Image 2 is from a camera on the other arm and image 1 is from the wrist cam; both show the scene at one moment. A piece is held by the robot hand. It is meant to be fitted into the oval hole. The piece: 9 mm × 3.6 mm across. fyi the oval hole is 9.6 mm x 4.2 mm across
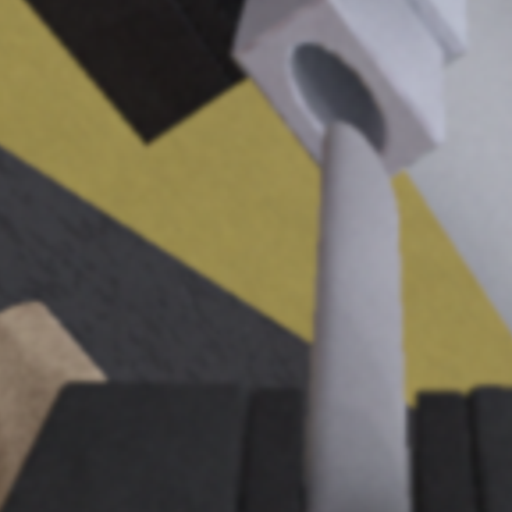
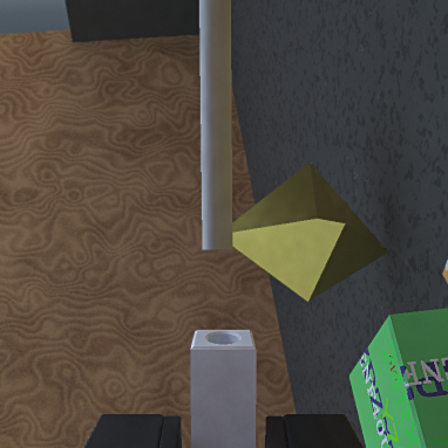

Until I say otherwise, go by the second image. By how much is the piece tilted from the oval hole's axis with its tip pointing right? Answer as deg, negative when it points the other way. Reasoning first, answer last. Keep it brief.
Tip at (217, 249)
30 mm back along its center line: (215, 18)
If it were straight, that would be at (217, 16)
The difference has a component of 2.0 px left
At about 7.72 px/mm, that's 2.0 / 7.72 = 0.3 mm
Its rear end leans asin(0.3 / 30) = 1° that way, so its tip points right
Answer: 1
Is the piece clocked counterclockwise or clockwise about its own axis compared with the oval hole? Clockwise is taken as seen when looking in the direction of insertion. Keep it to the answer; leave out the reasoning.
clockwise
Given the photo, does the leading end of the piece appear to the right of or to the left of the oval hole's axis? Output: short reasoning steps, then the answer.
Tip at (217, 249), oval hole at (223, 337)
Gap along the axis ≈ 11.7 mm
Pushed straight in, it lands at (217, 334)
Its miss has a component of 5.5 px left
Scale that way ≈ 7.36 px/mm
Offset = 5.5 / 7.36 = 0.7 mm
Answer: left
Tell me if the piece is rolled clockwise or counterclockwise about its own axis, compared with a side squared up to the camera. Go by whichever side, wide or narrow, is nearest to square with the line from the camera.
clockwise
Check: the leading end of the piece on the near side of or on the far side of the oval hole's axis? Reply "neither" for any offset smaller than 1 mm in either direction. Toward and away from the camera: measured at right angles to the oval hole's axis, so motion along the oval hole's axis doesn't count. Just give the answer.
far side
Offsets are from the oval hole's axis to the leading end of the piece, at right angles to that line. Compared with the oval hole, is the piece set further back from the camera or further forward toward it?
Further back
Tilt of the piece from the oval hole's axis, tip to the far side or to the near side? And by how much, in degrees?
2 degrees to the near side
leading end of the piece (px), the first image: (360, 183)
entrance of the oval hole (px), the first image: (338, 101)
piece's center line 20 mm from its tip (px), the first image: (359, 330)
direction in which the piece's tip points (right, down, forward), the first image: [0.03, -0.32, 0.95]
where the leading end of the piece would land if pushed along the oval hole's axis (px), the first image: (365, 119)
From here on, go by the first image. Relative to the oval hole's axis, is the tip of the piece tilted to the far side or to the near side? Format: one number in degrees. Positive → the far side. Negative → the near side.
-1
